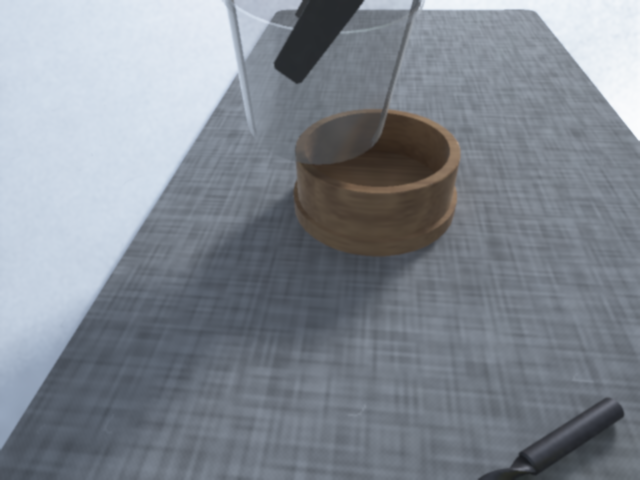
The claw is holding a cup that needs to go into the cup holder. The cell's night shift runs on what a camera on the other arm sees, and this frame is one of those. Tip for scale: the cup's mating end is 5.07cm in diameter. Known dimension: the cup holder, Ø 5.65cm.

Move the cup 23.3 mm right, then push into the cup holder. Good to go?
Not yet. Swing the cup's back end 5° left and 11° farther from the camera, pivoting on its leading end. Then make that move, and slide it straight in.
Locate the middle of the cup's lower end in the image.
(315, 116)
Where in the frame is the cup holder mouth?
(376, 145)
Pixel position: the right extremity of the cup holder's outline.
(449, 145)
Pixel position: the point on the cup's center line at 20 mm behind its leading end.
(318, 68)
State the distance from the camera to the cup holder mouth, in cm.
18.4 cm
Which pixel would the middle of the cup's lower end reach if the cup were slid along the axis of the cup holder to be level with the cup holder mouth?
(316, 147)
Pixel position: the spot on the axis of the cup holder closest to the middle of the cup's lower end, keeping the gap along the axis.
(378, 114)
